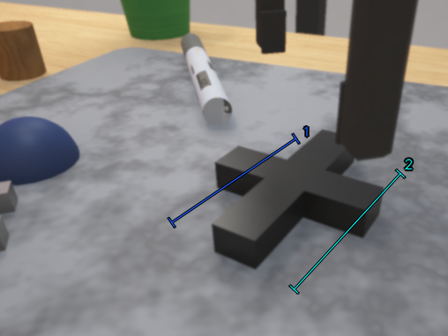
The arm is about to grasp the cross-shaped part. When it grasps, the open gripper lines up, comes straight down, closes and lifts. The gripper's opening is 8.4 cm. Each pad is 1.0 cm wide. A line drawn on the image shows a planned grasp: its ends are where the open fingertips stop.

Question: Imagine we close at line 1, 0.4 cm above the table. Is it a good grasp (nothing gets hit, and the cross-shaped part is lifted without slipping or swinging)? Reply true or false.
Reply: true
